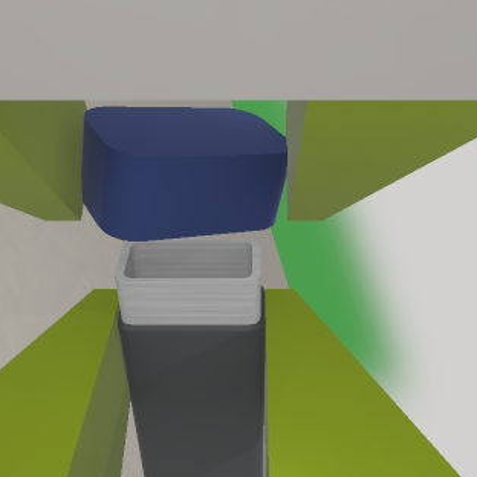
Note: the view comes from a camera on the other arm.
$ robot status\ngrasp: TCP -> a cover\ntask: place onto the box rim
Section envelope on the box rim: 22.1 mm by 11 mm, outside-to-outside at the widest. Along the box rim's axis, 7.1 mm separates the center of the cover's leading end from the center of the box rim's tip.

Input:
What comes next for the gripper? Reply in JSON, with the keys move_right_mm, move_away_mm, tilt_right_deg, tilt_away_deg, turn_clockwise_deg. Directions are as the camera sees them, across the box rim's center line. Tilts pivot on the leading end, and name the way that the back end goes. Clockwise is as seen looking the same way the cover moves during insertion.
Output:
{"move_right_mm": 0.8, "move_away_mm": -3.6, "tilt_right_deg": -12, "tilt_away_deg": -4, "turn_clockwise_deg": 29}
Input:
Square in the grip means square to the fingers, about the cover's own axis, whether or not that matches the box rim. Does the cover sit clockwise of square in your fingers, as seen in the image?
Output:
No
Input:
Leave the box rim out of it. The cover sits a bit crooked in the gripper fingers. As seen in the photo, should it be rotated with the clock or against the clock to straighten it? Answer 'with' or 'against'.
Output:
with
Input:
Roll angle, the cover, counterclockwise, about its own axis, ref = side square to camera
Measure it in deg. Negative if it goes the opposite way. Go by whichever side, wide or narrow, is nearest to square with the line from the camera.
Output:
+28
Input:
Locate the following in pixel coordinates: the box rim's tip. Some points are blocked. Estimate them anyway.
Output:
(189, 259)
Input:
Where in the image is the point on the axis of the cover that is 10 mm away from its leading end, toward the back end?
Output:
(189, 147)
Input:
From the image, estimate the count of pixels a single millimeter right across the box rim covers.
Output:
6.4
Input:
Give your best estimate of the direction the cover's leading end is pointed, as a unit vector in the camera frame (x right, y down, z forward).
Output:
[-0.19, 0.81, 0.56]
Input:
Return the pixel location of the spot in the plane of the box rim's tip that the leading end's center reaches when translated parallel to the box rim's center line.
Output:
(183, 246)
